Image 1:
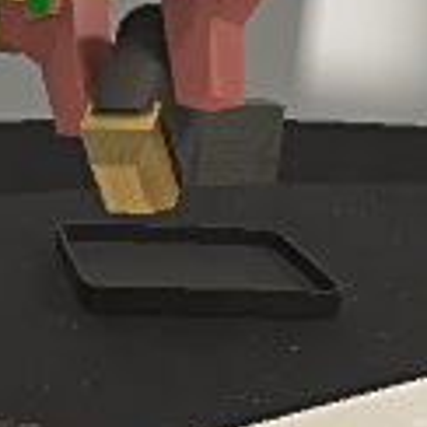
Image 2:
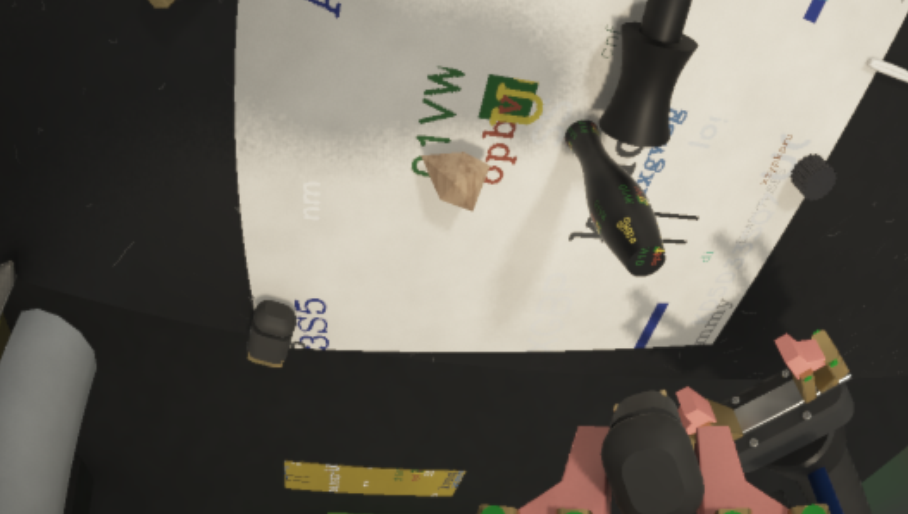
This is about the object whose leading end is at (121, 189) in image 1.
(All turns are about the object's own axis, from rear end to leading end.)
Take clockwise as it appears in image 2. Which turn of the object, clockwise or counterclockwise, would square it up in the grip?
Clockwise
